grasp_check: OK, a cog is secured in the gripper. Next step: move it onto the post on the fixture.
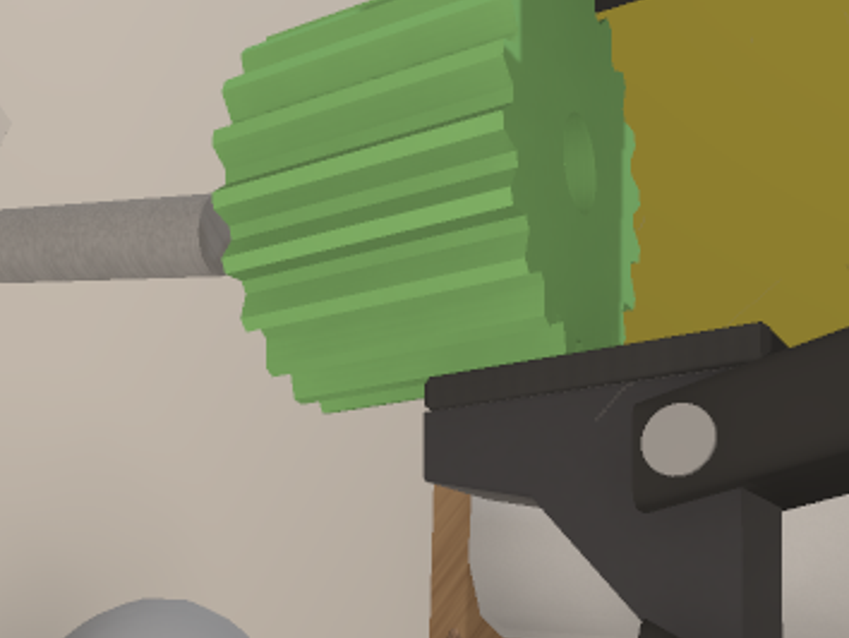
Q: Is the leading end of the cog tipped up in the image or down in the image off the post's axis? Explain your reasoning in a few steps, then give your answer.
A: Leading end at (312, 231)
20 mm back along its center line: (554, 170)
If it were straight, that would be at (550, 218)
The difference has a component of 48.3 px up in the image
At about 15.04 px/mm, that's 48.3 / 15.04 = 3.2 mm
Its rear end leans asin(3.2 / 20) = 9° that way, so its leading end points down in the image
Answer: down
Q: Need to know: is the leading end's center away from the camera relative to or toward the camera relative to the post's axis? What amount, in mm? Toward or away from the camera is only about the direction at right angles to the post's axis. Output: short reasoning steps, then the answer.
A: Leading end at (312, 231), post at (221, 235)
Gap along the axis ≈ 8.9 mm
Pushed straight on, it lands at (221, 236)
Its miss has a component of 0.1 px away from the camera
Scale that way ≈ 6.8 px/mm
Offset = 0.1 / 6.8 = 0.0 mm
Answer: 0.0 mm
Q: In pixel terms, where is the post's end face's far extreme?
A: (243, 233)
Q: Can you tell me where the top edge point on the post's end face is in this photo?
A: (219, 192)
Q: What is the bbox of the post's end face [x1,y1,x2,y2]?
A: [198, 193, 243, 276]
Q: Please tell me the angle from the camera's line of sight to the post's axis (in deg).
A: 55
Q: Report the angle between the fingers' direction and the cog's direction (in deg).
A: 0
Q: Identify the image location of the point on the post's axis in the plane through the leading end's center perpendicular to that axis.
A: (312, 230)
